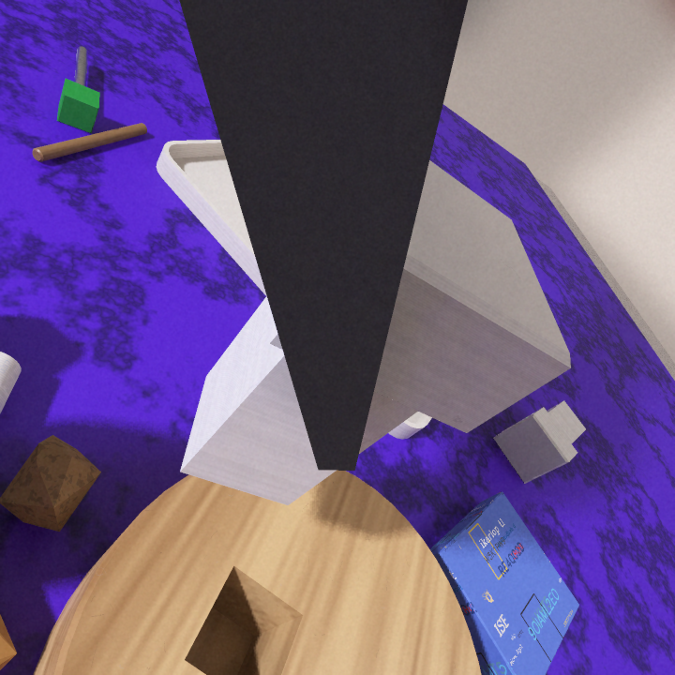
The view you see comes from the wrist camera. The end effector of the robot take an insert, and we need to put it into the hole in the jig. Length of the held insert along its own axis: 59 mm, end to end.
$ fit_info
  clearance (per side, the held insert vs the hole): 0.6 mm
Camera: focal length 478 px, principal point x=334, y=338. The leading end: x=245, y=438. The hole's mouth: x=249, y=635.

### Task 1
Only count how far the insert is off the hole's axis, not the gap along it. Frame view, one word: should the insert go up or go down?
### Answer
down

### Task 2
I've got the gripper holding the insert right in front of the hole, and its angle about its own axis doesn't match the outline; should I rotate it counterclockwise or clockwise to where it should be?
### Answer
Rotate it 20° clockwise.

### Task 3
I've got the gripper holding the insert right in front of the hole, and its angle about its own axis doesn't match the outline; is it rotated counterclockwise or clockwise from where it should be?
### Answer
It's rotated 20° counterclockwise from where it should be.

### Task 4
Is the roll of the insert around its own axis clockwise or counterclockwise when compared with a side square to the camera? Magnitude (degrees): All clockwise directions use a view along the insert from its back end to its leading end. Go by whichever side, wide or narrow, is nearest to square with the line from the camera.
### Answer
30° counterclockwise

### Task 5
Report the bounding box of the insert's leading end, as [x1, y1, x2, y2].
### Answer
[179, 376, 296, 505]

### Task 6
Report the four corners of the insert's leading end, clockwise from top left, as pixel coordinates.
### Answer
x=206, y=376, x=296, y=412, x=287, y=505, x=179, y=471

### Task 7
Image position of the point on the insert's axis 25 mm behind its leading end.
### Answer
x=312, y=371

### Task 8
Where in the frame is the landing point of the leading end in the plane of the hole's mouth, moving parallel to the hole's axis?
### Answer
x=169, y=515

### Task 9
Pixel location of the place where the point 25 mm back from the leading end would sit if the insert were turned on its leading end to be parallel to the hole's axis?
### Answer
x=312, y=371

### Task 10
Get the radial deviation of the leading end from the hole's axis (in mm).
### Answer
35
